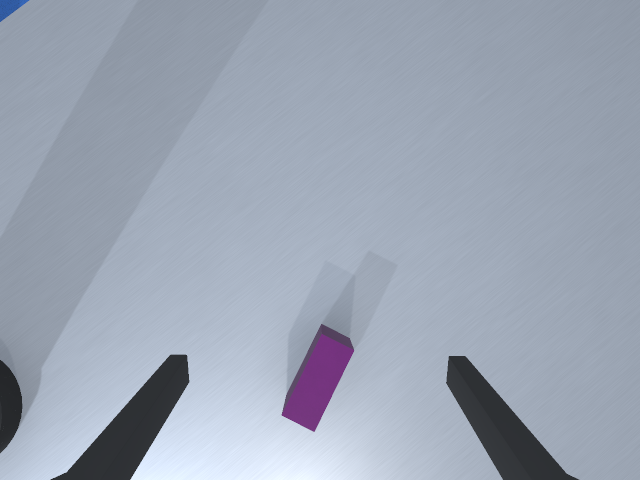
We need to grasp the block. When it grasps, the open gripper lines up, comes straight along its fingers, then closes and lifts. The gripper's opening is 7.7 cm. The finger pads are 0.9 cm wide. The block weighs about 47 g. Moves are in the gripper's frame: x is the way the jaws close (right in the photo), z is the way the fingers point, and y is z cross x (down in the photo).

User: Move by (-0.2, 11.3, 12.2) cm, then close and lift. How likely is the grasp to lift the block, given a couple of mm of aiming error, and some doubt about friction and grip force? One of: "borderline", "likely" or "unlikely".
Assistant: borderline
